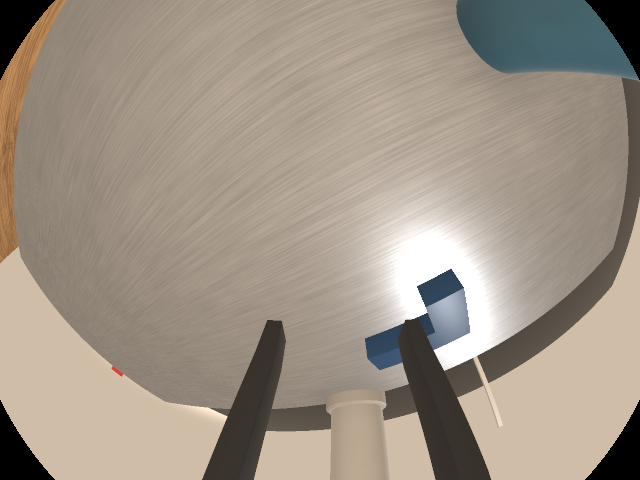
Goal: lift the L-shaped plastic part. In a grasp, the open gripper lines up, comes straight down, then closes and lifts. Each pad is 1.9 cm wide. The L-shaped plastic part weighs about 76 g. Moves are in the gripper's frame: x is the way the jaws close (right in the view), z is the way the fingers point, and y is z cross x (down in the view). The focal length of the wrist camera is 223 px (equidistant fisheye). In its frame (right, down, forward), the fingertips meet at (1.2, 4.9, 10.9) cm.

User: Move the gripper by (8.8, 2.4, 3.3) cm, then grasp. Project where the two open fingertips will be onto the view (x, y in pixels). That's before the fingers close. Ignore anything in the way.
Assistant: (414, 311) and (479, 304)

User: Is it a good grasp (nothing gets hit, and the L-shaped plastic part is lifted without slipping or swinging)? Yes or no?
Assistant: Yes

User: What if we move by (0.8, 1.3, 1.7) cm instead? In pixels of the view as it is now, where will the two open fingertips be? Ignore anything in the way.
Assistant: (302, 323) and (401, 321)

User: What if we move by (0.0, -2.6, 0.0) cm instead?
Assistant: (277, 298) and (413, 297)

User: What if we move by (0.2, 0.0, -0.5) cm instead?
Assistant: (287, 339) and (407, 337)

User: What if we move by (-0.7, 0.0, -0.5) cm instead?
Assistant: (270, 338) and (391, 339)

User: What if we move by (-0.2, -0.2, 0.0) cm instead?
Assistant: (280, 329) and (398, 328)

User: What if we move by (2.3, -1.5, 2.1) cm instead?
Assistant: (328, 286) and (433, 283)

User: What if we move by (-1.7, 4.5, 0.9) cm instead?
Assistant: (270, 355) and (359, 358)
